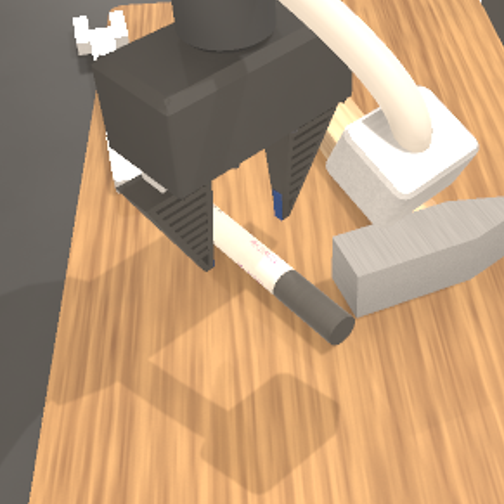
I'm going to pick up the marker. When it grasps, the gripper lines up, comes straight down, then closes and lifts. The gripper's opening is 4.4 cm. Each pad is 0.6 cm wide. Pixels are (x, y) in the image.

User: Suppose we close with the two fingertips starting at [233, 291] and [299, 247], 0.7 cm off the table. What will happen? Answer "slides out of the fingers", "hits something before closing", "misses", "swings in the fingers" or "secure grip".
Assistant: secure grip
